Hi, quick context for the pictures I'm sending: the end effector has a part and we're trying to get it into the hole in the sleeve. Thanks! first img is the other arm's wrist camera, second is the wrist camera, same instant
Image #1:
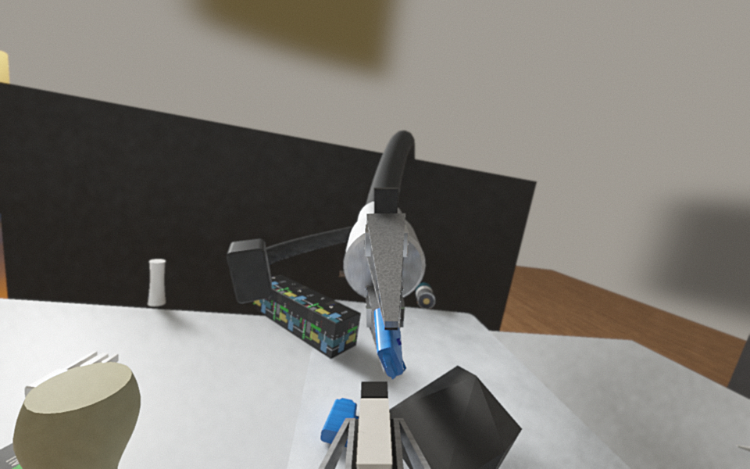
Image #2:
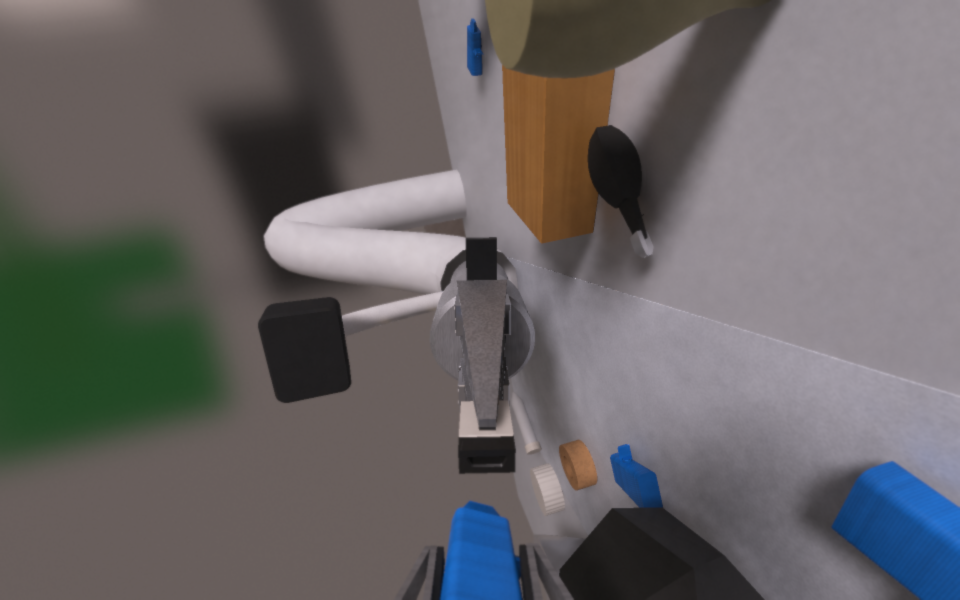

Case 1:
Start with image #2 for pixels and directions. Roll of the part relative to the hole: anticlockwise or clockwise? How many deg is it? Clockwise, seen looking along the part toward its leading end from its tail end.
Clockwise, 21°
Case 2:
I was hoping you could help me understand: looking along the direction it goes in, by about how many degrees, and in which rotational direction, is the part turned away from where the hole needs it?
21° clockwise
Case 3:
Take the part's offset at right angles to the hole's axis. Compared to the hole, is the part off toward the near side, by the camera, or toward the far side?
Toward the far side, 7.0 mm.
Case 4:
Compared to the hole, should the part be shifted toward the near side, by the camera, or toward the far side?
Toward the near side, 7.0 mm.
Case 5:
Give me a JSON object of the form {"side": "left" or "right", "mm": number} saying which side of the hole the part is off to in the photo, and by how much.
{"side": "left", "mm": 2.6}
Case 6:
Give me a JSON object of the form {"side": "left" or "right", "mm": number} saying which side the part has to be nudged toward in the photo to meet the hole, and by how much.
{"side": "right", "mm": 2.6}
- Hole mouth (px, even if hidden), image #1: (374, 399)
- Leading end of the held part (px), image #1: (391, 372)
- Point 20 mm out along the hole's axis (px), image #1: (374, 360)
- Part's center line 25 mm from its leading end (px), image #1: (388, 332)
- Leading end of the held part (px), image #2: (480, 505)
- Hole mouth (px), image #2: (487, 461)
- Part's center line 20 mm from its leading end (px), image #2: (481, 573)
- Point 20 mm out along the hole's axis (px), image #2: (489, 515)
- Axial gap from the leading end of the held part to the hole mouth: 10.7 mm
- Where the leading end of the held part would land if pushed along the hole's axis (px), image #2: (479, 478)
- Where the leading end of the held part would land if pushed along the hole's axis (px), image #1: (392, 395)
